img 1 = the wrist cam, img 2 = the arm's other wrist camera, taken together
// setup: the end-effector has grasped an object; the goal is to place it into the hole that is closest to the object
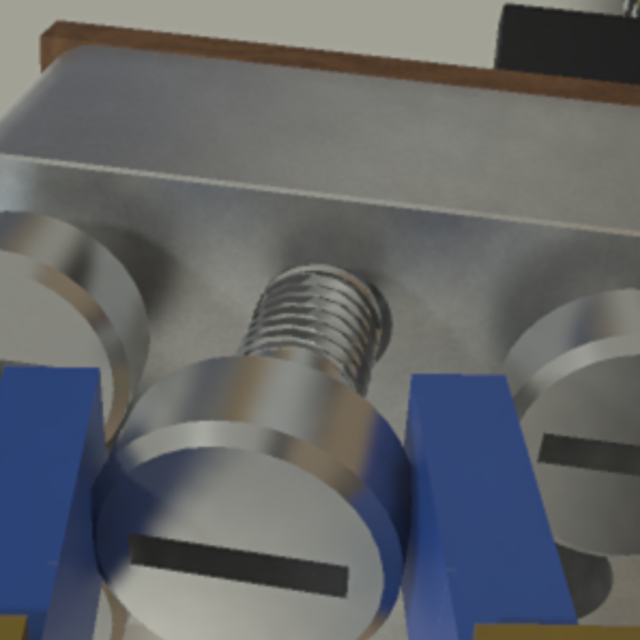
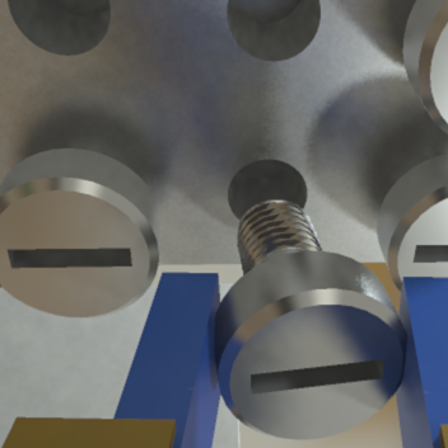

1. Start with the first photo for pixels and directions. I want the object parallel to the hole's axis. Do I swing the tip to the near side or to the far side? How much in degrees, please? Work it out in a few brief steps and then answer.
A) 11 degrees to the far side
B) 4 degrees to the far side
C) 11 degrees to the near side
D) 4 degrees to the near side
If it were straight, the object would be seen about 28° from end-on
It's seen about 32° from end-on
Its rear end leans 32 - 28 = 4° to the far side, so its tip points to the near side
Final answer: B
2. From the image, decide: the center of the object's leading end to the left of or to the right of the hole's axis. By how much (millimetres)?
Left, 1.2 mm
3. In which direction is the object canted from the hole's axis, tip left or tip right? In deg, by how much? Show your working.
Tip at (319, 318)
30 mm back along its center line: (271, 463)
If it were straight, that would be at (291, 453)
The difference has a component of 17.9 px left
At about 9.75 px/mm, that's 17.9 / 9.75 = 1.8 mm
Its rear end leans asin(1.8 / 30) = 3° that way, so its tip points right
Final answer: Right, 3 degrees
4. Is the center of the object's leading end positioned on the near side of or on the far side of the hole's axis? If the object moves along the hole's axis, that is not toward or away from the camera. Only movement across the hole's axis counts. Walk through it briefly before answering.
The first photo: tip at (319, 318), hole at (328, 324)
The second photo: tip at (273, 232), hole at (267, 195)
Let g be the gap along the axis, d the offset away from the first photo's camera, and s the offset to the right in the first photo
s ≈ -1.2 mm
In the first photo it looks -0.6 mm out along the axis: 0.47 g + 0.88 d + 0.01 s = -0.6
In the second photo it looks 7.5 mm out along the axis: 0.49 g - 0.84 d - 0.21 s = 7.5
Solving: g = 7.1 mm, d = -4.5 mm
Final answer: Near side
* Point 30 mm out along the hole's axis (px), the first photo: (302, 453)
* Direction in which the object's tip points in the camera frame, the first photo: [0.21, -0.57, 0.80]
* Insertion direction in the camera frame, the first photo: [0.14, -0.53, 0.84]
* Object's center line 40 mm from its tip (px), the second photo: (311, 353)
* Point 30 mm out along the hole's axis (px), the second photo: (280, 279)
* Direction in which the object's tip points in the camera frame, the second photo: [-0.20, -0.57, 0.80]
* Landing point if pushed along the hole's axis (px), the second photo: (271, 214)
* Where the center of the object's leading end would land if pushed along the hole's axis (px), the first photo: (325, 292)
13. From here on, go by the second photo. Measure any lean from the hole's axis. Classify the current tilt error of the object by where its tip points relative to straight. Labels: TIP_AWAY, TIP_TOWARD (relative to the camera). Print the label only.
TIP_AWAY
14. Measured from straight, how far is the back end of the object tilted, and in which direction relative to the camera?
2°, toward the camera
